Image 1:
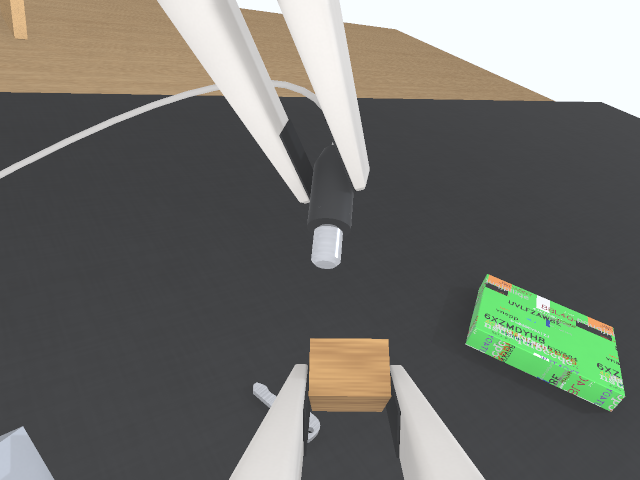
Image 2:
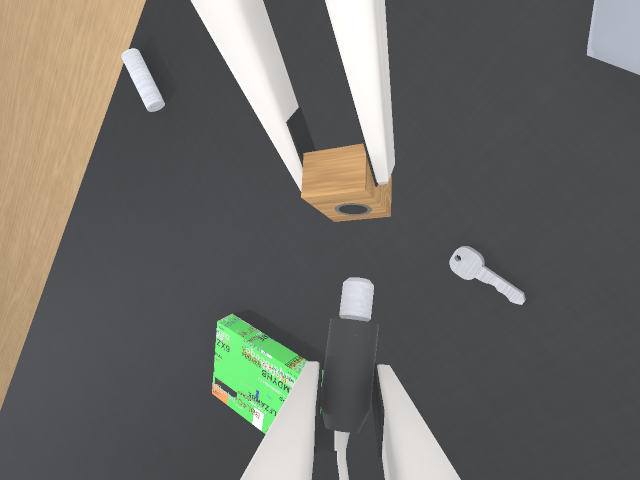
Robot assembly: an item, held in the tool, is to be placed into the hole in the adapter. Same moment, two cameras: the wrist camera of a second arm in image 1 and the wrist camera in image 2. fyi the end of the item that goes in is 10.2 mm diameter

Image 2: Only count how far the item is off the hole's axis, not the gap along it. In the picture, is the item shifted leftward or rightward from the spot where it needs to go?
It's shifted rightward.
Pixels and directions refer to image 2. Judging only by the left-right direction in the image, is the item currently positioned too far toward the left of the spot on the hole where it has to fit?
No
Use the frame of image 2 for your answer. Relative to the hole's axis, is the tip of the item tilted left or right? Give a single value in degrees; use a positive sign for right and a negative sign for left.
5
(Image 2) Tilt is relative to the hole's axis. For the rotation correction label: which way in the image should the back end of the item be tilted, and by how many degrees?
Right, 5°
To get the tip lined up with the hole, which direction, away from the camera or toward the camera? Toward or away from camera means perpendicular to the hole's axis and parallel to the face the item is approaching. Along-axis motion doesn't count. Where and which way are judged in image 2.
Away
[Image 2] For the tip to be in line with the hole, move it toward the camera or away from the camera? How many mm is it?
10.8 mm away
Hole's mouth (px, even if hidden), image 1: (344, 352)
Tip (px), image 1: (325, 264)
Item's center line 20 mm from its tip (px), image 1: (330, 214)
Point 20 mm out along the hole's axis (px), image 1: (343, 296)
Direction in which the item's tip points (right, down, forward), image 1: [-0.09, 0.90, -0.43]
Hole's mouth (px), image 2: (353, 209)
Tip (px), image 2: (359, 279)
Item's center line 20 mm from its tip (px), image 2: (352, 341)
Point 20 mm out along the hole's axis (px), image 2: (351, 262)
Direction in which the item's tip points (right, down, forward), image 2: [0.13, -0.96, 0.25]
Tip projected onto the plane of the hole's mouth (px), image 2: (361, 199)
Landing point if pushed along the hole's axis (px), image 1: (324, 345)
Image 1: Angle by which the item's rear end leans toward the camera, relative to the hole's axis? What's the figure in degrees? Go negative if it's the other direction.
2
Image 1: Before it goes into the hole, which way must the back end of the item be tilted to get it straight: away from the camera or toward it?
The back end must be tilted 2° away from the camera.
